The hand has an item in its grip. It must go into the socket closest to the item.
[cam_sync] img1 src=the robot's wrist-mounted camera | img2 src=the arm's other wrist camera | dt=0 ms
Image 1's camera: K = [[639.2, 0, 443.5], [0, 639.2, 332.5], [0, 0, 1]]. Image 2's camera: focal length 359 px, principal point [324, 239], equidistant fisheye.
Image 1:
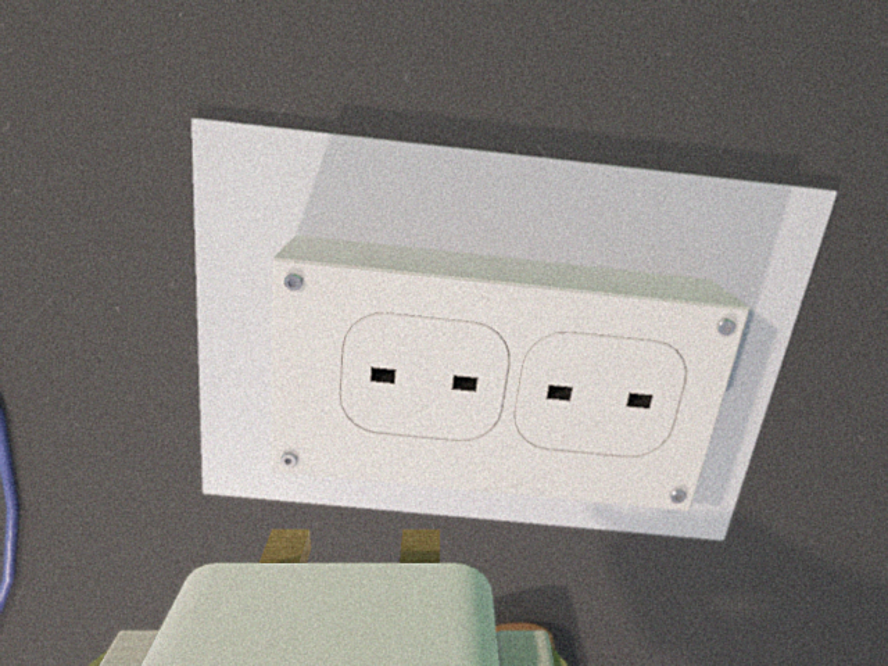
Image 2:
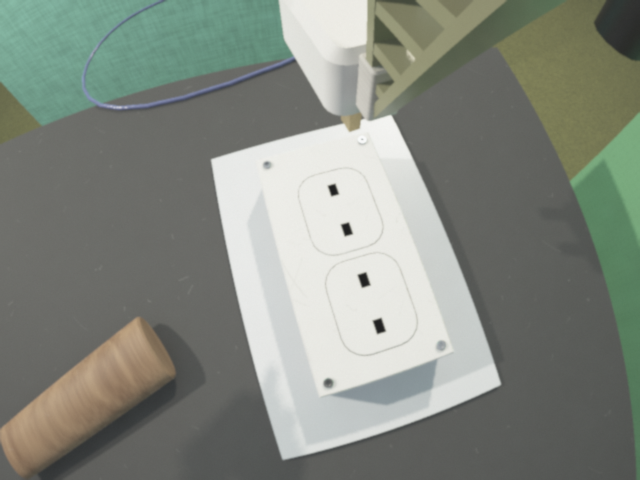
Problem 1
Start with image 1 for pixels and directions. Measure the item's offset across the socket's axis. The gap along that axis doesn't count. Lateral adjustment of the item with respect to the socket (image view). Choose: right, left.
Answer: Right
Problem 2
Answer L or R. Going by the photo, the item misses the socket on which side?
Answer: L
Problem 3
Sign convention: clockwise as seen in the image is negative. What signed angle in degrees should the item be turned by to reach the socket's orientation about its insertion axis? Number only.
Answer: -6
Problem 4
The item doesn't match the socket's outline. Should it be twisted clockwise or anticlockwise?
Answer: clockwise
